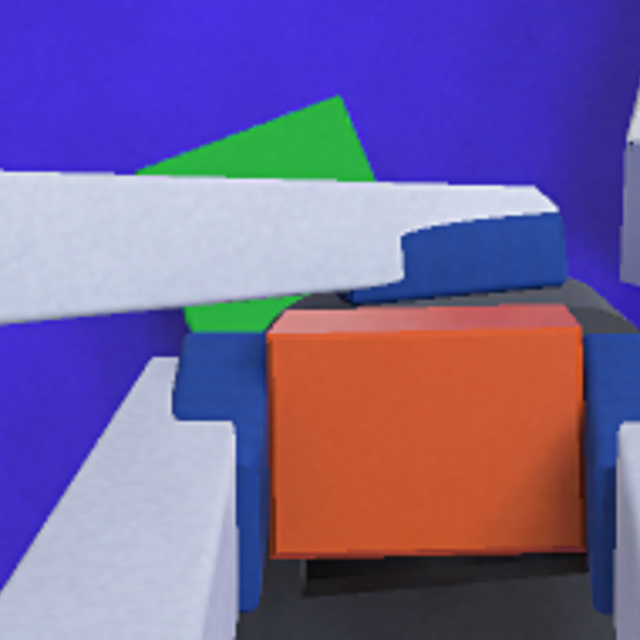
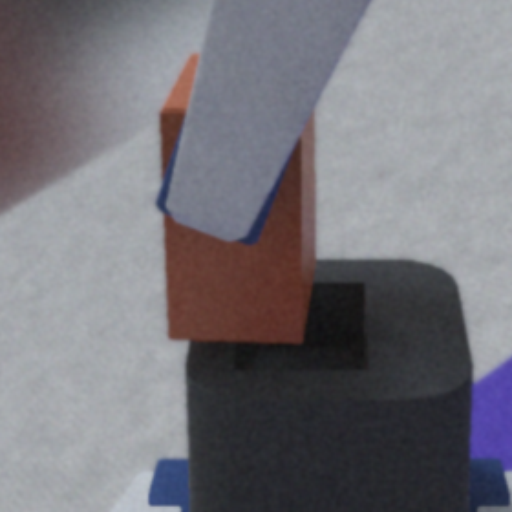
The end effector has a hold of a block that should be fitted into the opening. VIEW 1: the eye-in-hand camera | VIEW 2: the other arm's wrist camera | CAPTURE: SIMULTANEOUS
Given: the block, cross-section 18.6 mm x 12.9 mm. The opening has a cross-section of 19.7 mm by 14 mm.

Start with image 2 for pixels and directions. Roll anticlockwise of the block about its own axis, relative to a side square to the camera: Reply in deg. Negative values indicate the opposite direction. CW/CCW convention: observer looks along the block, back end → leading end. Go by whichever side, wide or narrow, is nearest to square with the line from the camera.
-7
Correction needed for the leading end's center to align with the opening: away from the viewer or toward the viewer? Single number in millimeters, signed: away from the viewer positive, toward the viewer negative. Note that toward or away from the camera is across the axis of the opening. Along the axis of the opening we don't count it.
0.2
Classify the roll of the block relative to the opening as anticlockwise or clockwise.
Clockwise
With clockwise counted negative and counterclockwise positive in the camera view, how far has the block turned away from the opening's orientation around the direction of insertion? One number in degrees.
-3°
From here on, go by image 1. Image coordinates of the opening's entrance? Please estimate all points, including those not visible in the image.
(439, 478)
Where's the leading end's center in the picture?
(426, 405)
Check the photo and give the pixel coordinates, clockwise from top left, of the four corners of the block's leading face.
(286, 310), (562, 303), (568, 500), (289, 507)
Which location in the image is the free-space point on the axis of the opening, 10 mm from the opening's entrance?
(440, 497)
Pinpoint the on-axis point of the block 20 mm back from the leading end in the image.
(426, 436)
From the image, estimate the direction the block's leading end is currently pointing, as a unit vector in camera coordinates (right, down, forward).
[0.00, 0.15, 0.99]
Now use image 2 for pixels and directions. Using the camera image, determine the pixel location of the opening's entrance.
(297, 323)
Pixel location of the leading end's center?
(246, 301)
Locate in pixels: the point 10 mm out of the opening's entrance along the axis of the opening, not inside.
(297, 233)
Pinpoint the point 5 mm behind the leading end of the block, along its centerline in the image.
(245, 256)
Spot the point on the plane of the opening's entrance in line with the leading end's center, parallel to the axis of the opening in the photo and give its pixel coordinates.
(246, 325)
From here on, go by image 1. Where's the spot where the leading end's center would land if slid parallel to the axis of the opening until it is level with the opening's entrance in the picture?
(426, 401)
